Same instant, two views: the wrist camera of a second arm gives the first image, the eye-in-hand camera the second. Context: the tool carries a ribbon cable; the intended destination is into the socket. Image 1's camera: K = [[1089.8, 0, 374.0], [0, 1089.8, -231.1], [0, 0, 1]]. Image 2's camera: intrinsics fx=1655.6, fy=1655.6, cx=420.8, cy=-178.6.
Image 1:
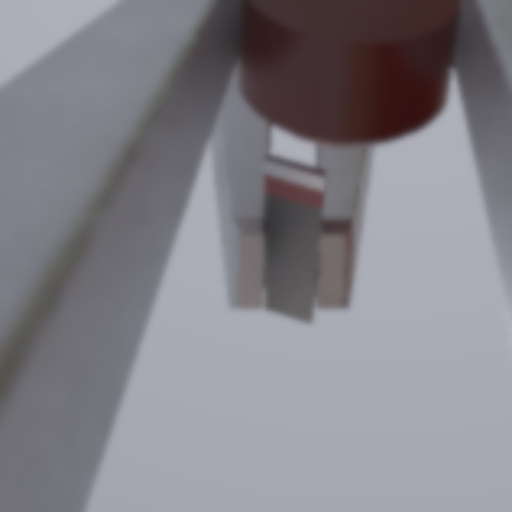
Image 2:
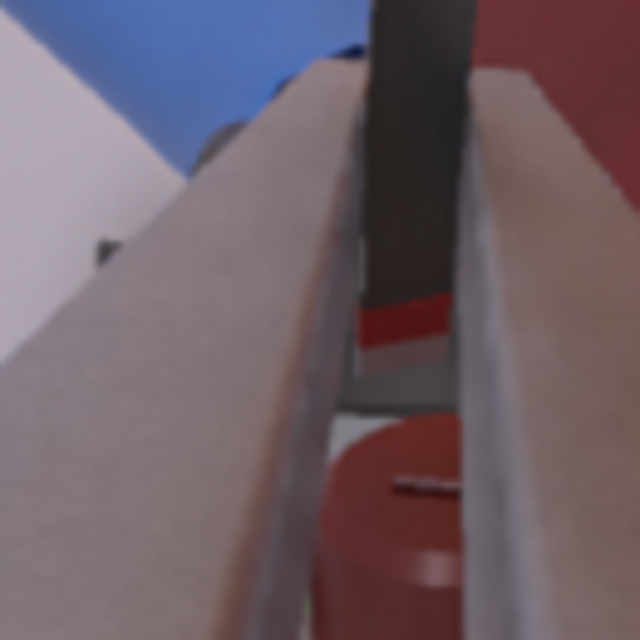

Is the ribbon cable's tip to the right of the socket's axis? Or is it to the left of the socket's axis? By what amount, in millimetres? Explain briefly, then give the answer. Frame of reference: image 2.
Tip at [401, 362], socket at [444, 490]
Gap along the axis ≈ 14.6 mm
Pushed straight in, it lands at [399, 498]
Its miss has a component of 44.7 px to the left
Scale that way ≈ 10.04 px/mm
Offset = 44.7 / 10.04 = 4.5 mm
Answer: 4.5 mm left
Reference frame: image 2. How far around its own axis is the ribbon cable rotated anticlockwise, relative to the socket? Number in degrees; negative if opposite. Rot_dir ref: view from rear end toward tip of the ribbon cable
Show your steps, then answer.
Across its tip, its midline runs from [357, 371] to [445, 354]
Matched to the socket, that would run from [356, 356] to [446, 369]
So it's rolled about 22° anticlockwise
Answer: 22
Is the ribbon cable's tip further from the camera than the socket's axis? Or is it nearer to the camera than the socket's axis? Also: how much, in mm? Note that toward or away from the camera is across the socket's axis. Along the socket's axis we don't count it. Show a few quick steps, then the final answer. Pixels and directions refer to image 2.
Tip at [401, 362], socket at [444, 490]
Gap along the axis ≈ 14.6 mm
Pushed straight in, it lands at [399, 498]
Its miss has a component of 9.2 px nearer to the camera
Scale that way ≈ 5.88 px/mm
Offset = 9.2 / 5.88 = 1.6 mm
Answer: 1.6 mm nearer
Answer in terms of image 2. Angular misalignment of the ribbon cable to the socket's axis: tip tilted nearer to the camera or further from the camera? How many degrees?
27° further
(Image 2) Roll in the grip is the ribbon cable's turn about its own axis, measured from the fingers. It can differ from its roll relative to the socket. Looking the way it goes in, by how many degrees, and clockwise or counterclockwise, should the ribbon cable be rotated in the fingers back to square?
It should be rotated 17° clockwise back to square.
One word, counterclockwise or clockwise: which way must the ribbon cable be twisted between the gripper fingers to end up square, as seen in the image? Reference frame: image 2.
clockwise
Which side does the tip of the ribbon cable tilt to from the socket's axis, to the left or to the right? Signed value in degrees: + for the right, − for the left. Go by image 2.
-2
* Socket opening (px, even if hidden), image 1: [336, 82]
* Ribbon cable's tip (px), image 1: [295, 165]
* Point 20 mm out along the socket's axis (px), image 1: [324, 206]
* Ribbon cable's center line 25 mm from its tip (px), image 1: [291, 241]
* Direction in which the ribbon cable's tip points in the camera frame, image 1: [0.07, -0.72, -0.69]
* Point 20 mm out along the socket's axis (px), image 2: [448, 305]
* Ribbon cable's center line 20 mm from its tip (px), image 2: [409, 230]
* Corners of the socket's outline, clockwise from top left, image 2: [395, 479], [495, 488], [493, 502], [392, 493]
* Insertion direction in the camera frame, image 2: [-0.02, 0.98, 0.19]
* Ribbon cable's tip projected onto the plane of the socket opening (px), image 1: [303, 74]
